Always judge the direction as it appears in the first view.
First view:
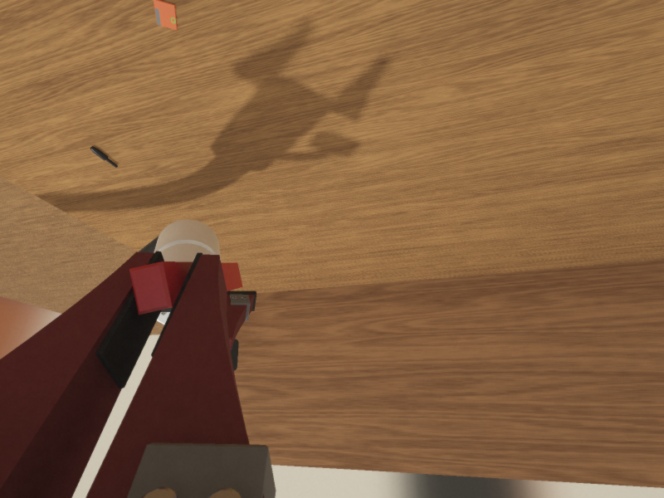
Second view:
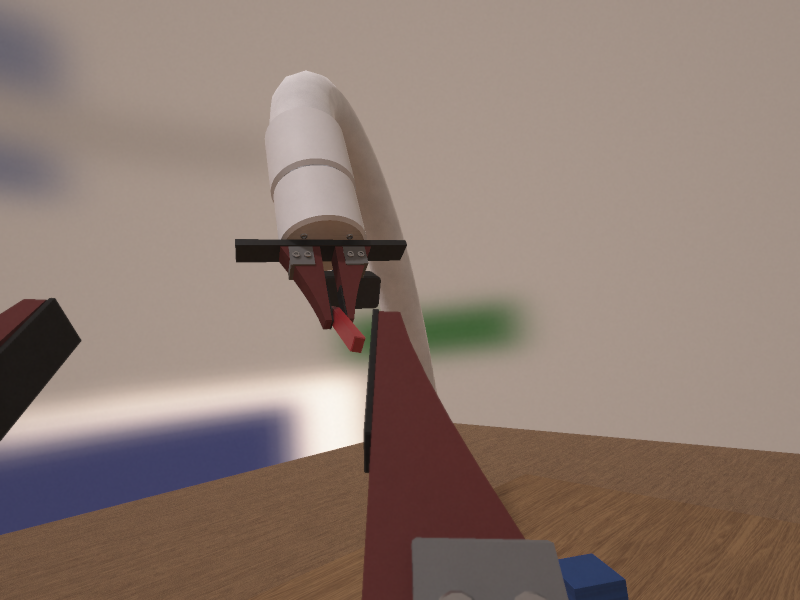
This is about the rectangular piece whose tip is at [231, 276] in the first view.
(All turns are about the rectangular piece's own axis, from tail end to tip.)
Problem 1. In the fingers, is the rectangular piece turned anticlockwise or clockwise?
Anticlockwise
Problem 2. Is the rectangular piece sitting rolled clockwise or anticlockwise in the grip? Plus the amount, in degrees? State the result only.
15 degrees anticlockwise
